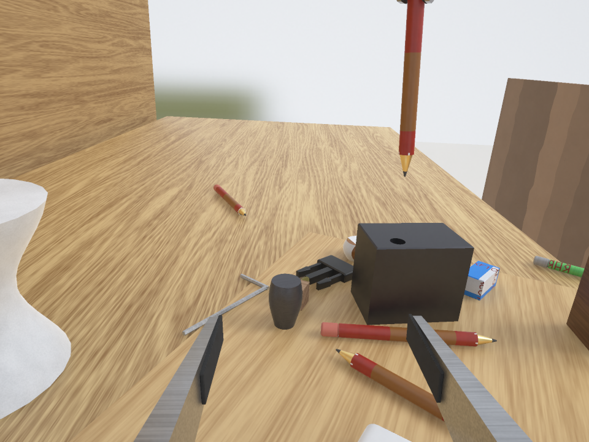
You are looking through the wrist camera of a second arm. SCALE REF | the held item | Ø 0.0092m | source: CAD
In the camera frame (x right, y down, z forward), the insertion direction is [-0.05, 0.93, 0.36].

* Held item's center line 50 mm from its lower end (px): (410, 92)
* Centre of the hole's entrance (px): (397, 241)
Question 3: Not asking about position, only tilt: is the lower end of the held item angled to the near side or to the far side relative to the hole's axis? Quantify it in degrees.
Near side, 1°
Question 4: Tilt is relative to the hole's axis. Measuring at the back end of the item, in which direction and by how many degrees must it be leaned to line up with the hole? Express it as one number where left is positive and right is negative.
-4°
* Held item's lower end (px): (404, 176)
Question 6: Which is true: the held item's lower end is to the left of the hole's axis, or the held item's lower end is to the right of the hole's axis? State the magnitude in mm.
Left, 1.5 mm
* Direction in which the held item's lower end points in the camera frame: [0.02, 0.94, 0.33]
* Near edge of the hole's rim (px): (397, 244)
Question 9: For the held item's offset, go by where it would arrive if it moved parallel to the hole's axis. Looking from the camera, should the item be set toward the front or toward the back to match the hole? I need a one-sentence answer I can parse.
It should be set toward the back.
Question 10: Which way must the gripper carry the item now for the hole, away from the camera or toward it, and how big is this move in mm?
Away from the camera, 11.7 mm.
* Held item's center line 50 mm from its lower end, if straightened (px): (416, 92)
